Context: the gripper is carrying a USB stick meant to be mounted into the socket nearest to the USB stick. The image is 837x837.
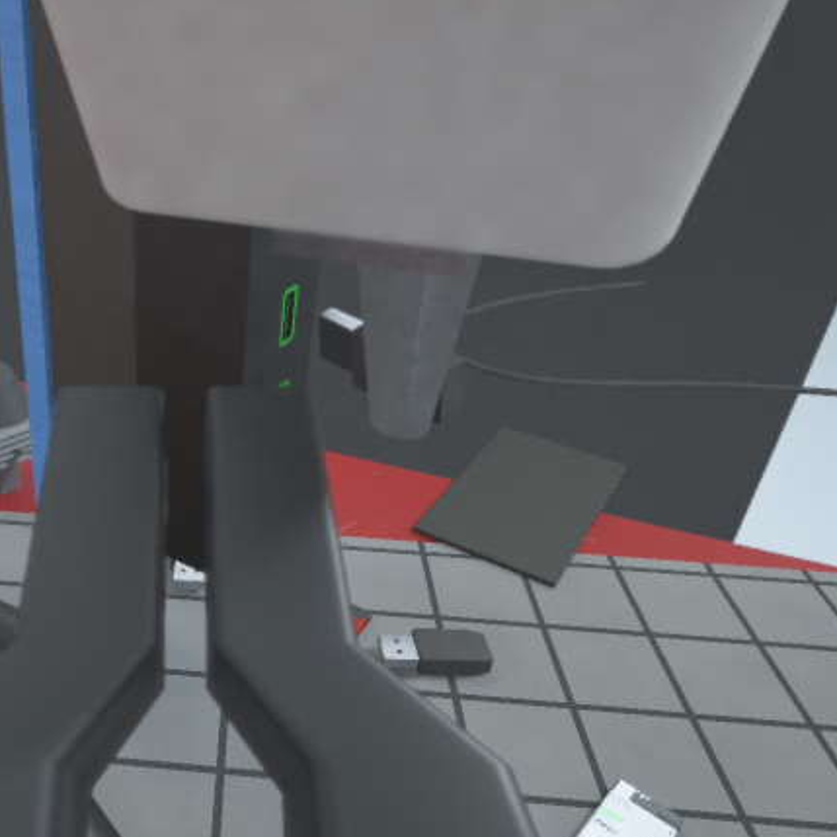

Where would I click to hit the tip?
(325, 332)
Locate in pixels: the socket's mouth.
(288, 315)
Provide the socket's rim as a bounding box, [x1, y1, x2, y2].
[281, 288, 295, 342]
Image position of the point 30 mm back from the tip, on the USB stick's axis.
(426, 381)
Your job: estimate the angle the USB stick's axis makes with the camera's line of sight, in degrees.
52°
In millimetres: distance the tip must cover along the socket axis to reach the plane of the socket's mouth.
10.5 mm
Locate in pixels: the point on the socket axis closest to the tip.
(327, 326)
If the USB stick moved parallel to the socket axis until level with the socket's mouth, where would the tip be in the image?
(286, 321)
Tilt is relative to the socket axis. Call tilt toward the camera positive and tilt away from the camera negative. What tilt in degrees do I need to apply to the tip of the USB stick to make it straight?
+16°
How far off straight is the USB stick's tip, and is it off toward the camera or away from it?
16°, away from the camera
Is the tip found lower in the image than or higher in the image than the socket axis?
lower
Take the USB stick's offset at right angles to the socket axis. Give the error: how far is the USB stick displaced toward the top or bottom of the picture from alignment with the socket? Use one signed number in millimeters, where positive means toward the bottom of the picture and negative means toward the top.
+1.5 mm
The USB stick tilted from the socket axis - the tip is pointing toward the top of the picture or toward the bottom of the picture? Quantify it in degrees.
up, 8°
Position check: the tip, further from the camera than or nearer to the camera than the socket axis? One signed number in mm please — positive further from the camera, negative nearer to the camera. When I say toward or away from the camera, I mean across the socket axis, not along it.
-0.1
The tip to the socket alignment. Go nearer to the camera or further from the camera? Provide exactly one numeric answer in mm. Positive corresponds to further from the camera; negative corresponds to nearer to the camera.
0.1
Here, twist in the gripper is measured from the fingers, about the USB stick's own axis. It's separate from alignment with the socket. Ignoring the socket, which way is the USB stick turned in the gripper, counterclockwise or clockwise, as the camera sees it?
It's turned clockwise in the gripper.
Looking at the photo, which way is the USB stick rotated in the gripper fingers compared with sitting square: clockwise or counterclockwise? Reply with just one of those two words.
clockwise
